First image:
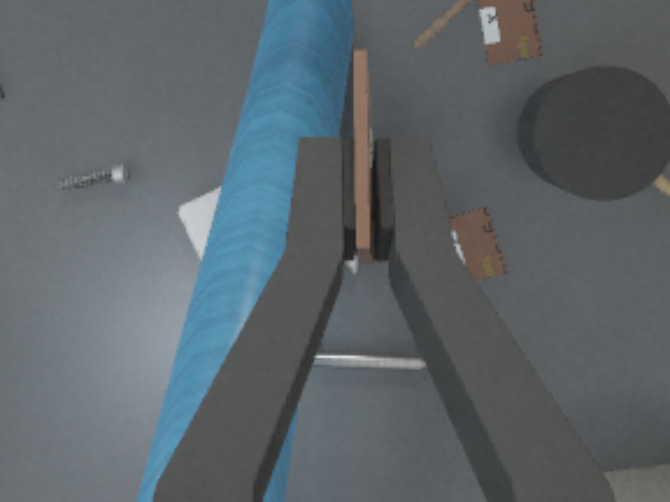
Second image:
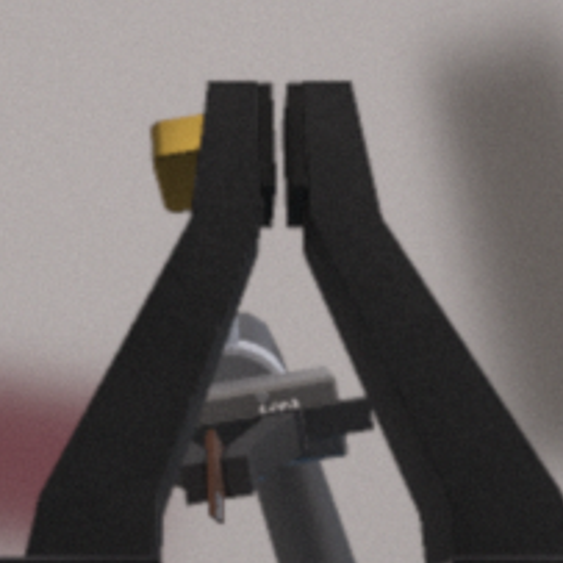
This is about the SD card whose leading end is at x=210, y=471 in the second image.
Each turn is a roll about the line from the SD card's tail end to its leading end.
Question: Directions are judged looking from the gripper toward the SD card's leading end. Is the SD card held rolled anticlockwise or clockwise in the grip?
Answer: anticlockwise
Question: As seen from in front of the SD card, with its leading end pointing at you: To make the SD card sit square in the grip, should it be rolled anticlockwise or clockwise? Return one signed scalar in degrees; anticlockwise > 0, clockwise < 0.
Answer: 6
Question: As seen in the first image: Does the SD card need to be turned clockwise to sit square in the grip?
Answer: yes
